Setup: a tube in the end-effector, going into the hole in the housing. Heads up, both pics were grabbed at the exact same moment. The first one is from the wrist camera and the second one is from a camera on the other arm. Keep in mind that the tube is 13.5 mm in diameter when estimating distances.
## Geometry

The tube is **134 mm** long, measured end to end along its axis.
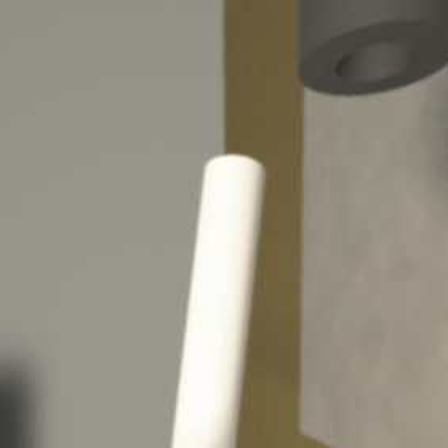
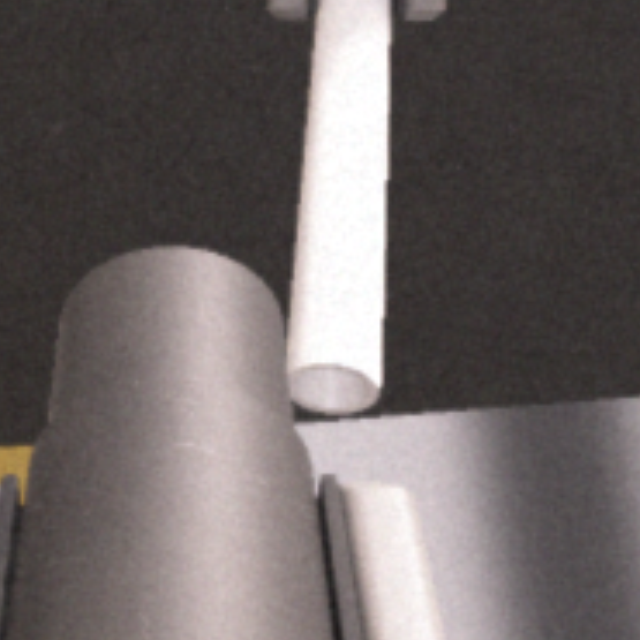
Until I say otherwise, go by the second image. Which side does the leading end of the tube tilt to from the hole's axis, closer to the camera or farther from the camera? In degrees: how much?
11° farther
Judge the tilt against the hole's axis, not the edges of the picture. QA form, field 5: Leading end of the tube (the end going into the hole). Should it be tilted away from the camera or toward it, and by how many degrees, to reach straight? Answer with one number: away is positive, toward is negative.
-11°
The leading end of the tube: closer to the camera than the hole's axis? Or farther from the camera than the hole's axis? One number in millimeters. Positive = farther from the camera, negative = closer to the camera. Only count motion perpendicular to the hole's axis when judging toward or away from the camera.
25
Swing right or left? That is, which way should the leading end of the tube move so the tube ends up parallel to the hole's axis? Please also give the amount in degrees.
9° right
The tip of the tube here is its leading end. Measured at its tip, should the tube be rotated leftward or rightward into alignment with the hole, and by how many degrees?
Rightward, 9°
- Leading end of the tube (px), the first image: (235, 171)
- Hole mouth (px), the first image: (375, 63)
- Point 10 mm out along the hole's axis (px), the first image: (373, 122)
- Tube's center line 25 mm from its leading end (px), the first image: (222, 279)
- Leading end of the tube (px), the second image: (331, 388)
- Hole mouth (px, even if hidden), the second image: (171, 331)
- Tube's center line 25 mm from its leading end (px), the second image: (339, 251)
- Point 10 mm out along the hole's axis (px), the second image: (171, 277)
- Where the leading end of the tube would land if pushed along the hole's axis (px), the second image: (340, 454)
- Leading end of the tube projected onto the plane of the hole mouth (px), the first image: (234, 116)
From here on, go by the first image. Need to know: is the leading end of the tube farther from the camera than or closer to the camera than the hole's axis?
Farther
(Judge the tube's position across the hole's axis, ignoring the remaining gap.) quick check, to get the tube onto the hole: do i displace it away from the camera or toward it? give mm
toward the camera, 17 mm
